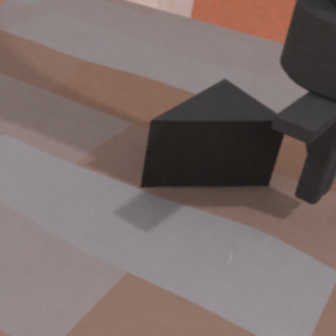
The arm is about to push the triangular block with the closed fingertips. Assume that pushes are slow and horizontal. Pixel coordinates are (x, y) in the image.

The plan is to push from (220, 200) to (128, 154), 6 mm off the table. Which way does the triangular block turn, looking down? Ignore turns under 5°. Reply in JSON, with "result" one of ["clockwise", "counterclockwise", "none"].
{"result": "clockwise"}
